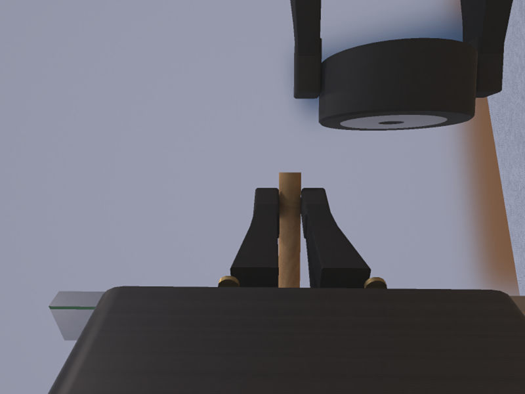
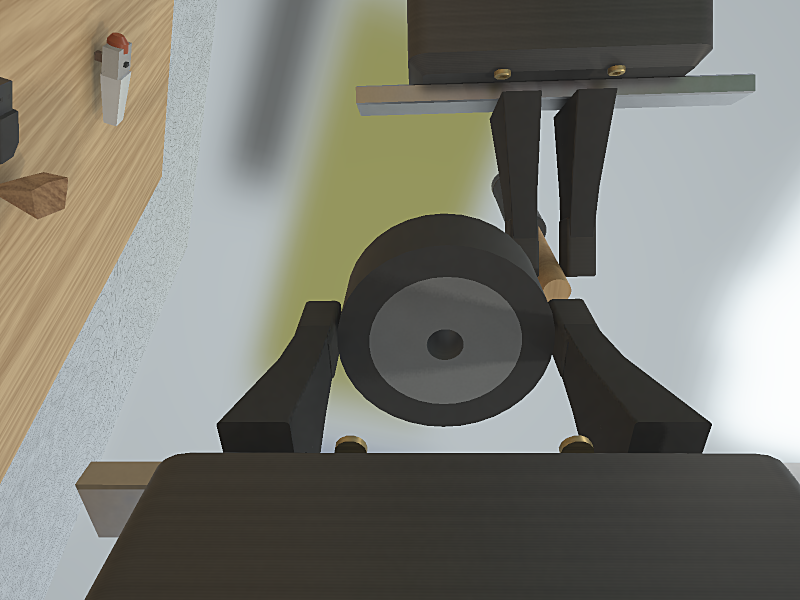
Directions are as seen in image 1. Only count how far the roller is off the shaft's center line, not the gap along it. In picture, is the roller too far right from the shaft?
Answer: Yes
